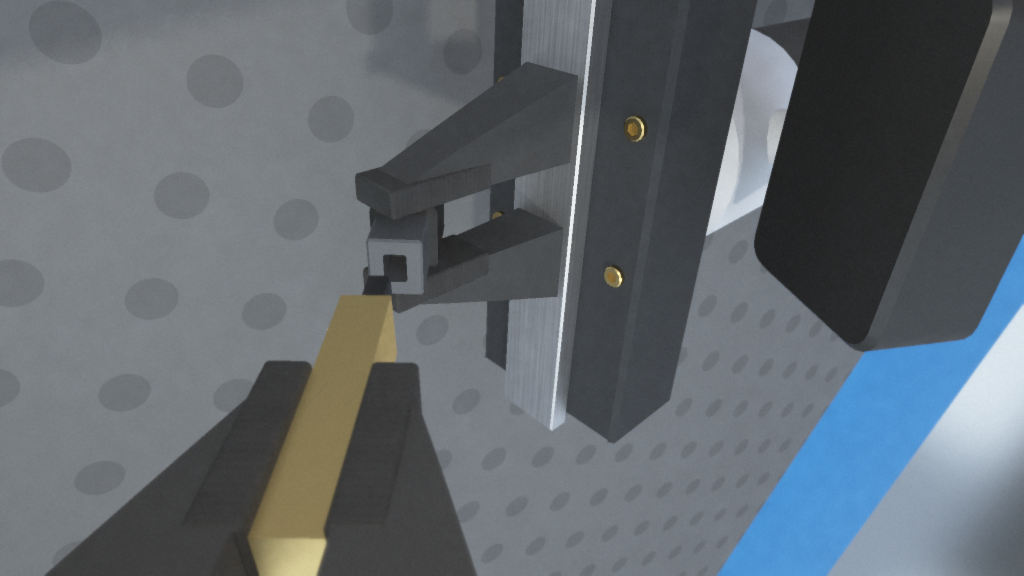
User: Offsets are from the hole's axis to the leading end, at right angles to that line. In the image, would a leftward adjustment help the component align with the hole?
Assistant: No

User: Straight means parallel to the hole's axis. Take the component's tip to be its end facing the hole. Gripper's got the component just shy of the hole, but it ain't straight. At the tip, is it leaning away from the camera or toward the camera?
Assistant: Toward

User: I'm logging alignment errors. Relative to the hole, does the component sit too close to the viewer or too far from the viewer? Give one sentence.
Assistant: It sits too close to the viewer.

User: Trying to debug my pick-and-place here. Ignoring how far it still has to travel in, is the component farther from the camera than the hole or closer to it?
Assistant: Closer

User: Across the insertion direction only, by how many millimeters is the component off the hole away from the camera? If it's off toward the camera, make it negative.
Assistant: -4.7 mm
